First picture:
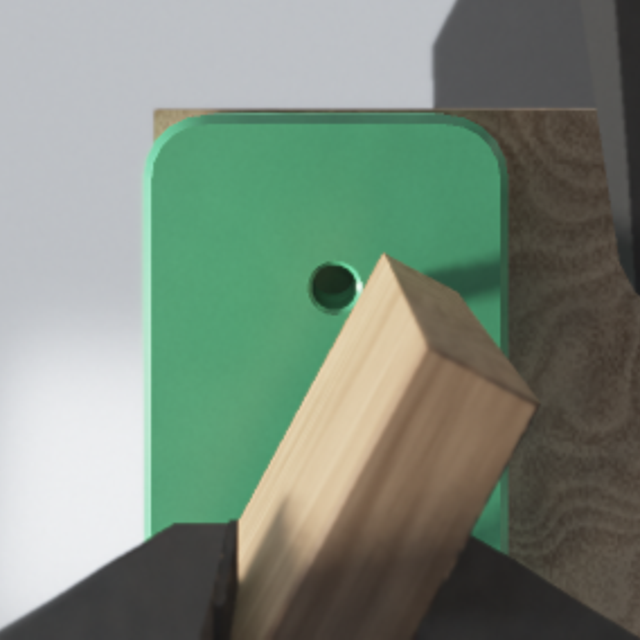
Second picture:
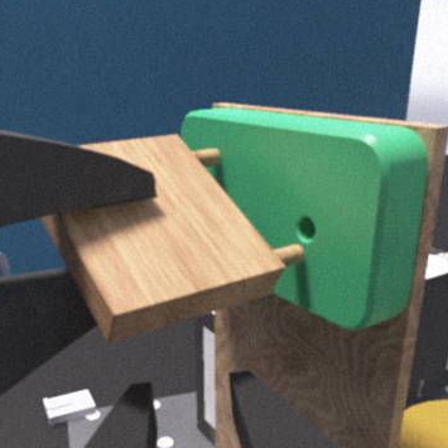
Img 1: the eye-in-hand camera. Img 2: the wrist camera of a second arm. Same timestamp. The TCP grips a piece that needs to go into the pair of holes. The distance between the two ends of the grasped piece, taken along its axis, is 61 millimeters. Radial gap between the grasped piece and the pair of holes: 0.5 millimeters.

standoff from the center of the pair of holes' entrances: 0 mm
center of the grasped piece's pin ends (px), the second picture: [255, 201]
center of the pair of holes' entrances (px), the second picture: [253, 211]
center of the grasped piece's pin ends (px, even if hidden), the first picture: [311, 442]
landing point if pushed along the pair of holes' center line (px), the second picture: [255, 201]
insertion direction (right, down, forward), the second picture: [0.84, -0.24, 0.48]
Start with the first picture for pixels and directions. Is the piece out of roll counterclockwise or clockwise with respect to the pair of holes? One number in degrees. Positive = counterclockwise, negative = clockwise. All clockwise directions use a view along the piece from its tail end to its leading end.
-28
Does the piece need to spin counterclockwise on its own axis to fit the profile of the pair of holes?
yes
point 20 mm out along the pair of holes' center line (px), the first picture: [338, 506]
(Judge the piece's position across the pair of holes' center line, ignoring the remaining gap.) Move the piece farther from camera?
Yes
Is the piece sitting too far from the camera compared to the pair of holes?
No
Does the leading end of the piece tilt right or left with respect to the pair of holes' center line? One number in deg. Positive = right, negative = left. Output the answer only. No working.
0
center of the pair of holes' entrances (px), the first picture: [334, 450]
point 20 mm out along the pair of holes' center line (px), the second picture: [198, 223]
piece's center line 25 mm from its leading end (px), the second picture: [185, 216]
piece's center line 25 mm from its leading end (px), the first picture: [311, 514]
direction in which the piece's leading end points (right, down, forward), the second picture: [0.84, -0.24, 0.48]
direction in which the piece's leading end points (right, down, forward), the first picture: [0.00, 0.00, 1.00]
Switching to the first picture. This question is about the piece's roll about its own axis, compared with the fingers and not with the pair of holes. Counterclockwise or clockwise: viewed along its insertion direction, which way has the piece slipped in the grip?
It has slipped clockwise in the grip.
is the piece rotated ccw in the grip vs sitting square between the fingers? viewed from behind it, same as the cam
no
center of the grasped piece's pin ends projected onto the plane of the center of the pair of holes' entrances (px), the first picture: [311, 442]
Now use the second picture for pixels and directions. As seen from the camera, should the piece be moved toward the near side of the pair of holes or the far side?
far
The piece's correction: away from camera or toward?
Away from the camera.
